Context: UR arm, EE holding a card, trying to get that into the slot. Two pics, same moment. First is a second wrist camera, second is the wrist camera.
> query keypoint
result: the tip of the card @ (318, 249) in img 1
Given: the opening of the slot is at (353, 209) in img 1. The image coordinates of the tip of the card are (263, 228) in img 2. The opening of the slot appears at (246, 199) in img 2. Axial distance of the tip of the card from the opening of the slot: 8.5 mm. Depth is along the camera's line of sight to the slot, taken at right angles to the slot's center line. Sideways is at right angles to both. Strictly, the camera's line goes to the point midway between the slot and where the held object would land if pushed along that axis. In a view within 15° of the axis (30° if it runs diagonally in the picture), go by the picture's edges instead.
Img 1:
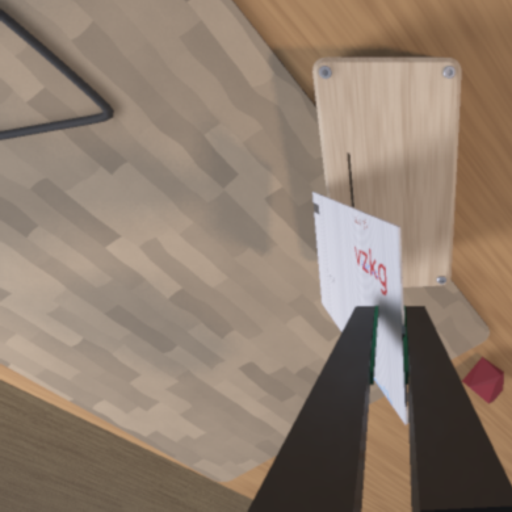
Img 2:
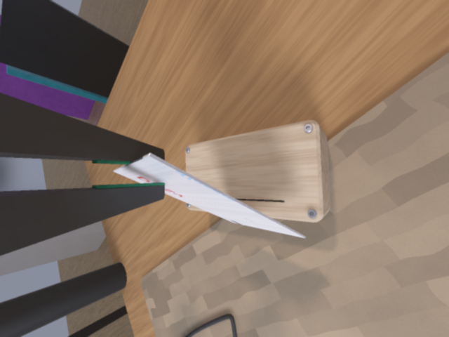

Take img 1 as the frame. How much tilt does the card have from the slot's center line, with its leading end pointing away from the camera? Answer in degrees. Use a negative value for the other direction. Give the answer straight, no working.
22
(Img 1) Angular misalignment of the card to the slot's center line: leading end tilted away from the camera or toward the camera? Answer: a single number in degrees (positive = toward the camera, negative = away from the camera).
-22
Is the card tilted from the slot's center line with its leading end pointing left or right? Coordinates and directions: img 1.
Left
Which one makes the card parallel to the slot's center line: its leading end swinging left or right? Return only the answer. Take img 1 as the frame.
Right
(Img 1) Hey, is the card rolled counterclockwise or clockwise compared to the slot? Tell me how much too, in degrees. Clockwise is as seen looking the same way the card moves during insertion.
Clockwise, 3°
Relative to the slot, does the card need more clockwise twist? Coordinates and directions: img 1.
No.
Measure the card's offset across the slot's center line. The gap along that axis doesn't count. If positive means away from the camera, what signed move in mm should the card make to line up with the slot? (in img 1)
-20.7 mm
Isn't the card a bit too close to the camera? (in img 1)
No
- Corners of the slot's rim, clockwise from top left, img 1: (347, 155), (350, 155), (358, 256), (355, 256)
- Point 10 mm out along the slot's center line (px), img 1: (351, 218)
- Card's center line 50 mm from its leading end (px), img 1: (354, 284)
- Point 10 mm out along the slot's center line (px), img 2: (239, 201)
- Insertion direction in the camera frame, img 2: [0.59, 0.02, 0.81]
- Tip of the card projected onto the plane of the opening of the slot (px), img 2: (268, 225)
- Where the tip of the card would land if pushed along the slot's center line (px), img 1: (321, 240)
